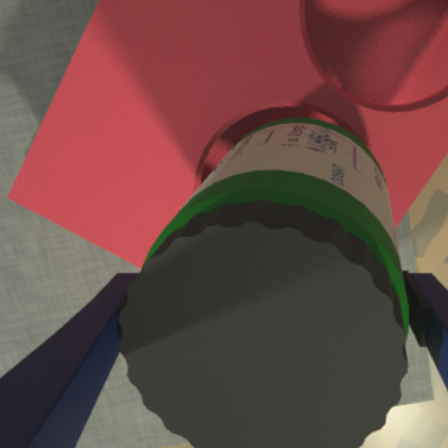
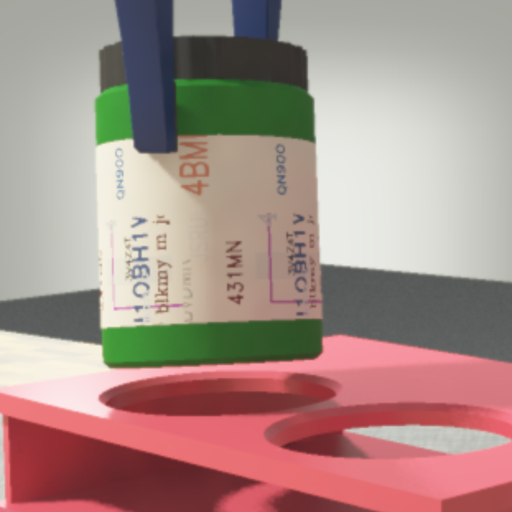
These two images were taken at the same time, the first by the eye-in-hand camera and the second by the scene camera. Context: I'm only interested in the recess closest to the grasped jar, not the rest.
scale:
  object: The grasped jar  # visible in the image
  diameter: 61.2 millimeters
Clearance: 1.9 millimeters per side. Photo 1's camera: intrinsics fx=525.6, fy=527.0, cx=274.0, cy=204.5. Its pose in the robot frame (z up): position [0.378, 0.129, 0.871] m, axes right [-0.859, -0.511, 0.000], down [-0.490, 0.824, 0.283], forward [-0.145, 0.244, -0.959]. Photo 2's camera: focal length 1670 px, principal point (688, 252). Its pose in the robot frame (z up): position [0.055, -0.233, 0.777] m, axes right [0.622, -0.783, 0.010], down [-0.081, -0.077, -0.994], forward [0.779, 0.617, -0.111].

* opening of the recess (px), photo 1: (285, 194)
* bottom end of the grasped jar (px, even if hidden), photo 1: (300, 201)
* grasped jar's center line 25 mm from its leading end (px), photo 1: (293, 228)
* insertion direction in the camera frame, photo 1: [0.00, -0.28, 0.96]
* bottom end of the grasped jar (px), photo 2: (215, 364)
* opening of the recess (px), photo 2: (222, 391)
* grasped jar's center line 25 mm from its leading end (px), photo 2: (212, 277)
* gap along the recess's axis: 0.9 cm
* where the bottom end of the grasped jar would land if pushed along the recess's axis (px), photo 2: (215, 395)
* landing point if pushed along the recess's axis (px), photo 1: (299, 194)
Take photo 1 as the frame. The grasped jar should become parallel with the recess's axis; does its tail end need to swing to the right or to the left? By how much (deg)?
9° right
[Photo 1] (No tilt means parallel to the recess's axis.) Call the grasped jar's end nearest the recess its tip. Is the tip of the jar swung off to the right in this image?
Yes.
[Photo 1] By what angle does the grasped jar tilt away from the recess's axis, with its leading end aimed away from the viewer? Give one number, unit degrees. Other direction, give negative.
-3
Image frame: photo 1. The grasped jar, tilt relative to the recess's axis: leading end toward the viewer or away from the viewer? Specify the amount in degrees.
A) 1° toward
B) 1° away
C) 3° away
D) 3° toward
D
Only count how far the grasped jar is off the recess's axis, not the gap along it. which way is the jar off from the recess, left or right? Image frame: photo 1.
right
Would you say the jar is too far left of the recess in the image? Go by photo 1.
No
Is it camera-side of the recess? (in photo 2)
Yes.
